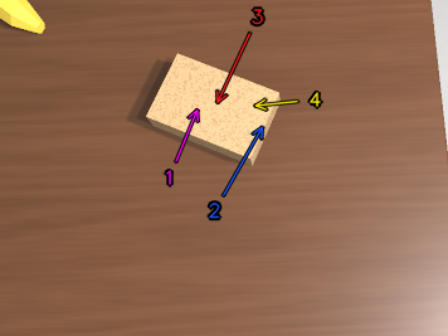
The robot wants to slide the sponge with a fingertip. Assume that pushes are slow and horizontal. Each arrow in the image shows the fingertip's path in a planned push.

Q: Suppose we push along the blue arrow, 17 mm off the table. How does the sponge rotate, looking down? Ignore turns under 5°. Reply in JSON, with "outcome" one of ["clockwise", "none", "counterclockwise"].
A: {"outcome": "counterclockwise"}
